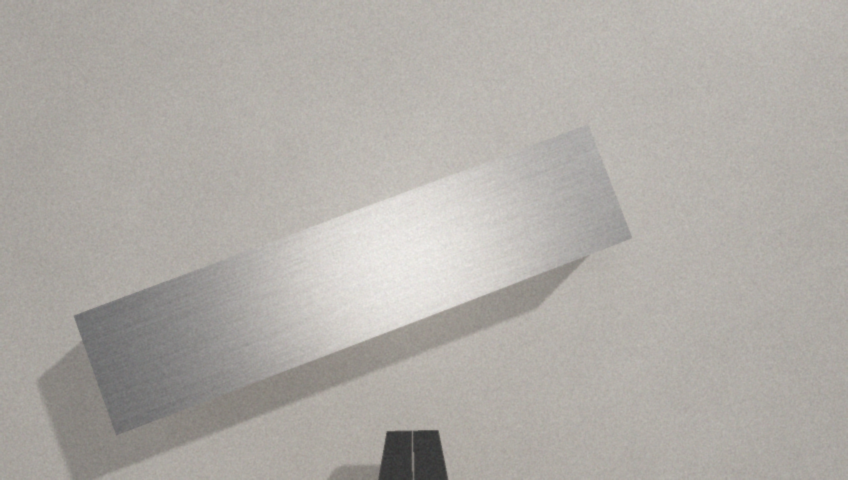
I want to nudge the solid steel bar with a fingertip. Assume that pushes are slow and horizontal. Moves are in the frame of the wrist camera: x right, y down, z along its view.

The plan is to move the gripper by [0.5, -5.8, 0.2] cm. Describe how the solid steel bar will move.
It slides, and turns counterclockwise by about 20° (seen from above).

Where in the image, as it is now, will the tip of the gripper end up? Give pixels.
[430, 227]
